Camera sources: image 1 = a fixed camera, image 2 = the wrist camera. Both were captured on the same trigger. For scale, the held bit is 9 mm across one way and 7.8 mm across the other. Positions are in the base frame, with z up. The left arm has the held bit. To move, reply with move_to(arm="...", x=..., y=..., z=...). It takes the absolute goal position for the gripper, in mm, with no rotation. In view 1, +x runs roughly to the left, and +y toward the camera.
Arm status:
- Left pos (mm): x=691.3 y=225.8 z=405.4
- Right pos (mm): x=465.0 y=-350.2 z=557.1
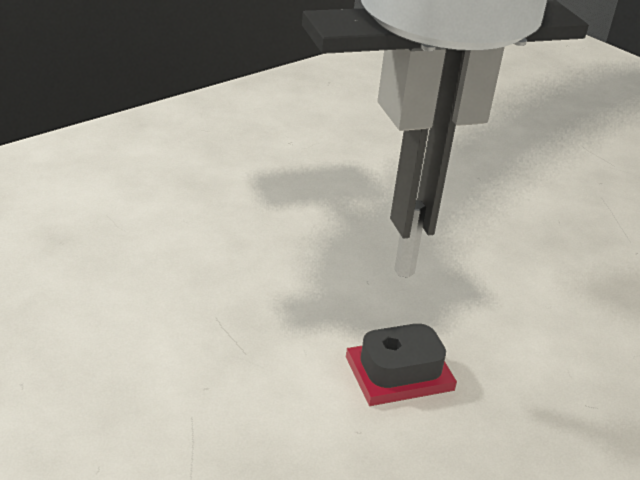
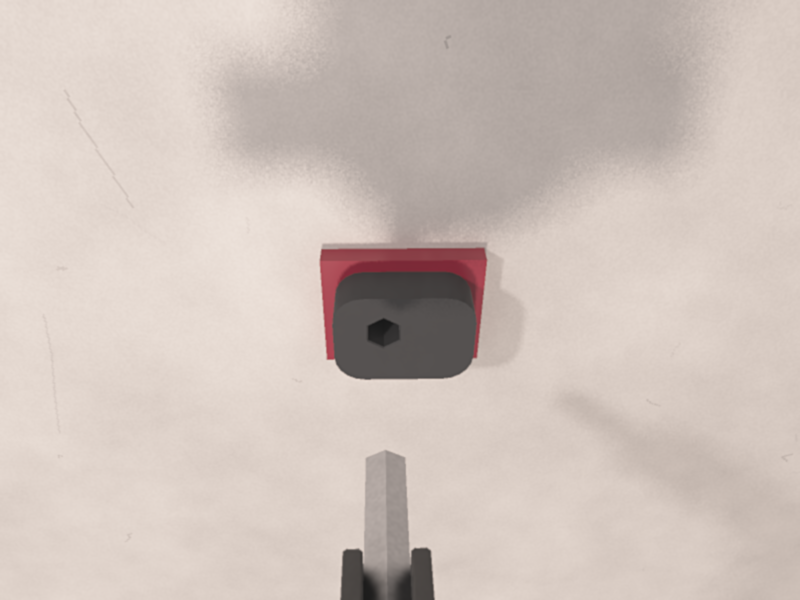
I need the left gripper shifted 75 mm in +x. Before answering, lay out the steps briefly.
Now at x=691.3 y=225.8 z=405.4
Move by x=75.0 y=0.0 z=0.0
x: 691.3 + 75.0 = 766.3
y: 225.8 + 0.0 = 225.8
z: 405.4 + 0.0 = 405.4
=> move_to(arm="left", x=766.3, y=225.8, z=405.4)
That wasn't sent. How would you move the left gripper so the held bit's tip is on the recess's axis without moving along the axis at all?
move_to(arm="left", x=691.3, y=225.8, z=405.4)
